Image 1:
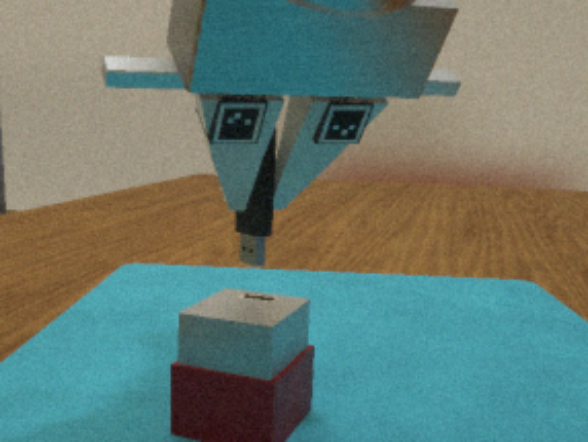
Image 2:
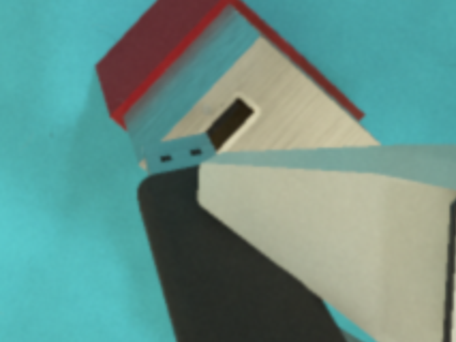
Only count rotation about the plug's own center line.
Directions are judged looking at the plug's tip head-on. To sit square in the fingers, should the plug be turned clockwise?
no
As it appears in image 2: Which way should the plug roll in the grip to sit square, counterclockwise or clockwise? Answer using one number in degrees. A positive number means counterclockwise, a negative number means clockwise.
-11
